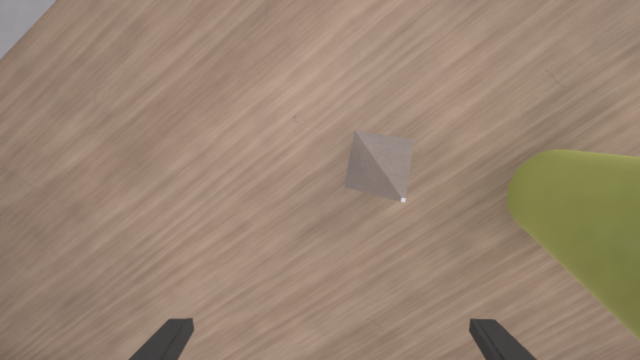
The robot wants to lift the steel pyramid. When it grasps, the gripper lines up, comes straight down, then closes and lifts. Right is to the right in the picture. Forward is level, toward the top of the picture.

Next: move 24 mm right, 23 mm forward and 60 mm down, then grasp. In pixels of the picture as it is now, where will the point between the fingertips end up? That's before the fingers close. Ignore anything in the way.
[384, 183]

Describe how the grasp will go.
It's held firmly, and lifts cleanly.
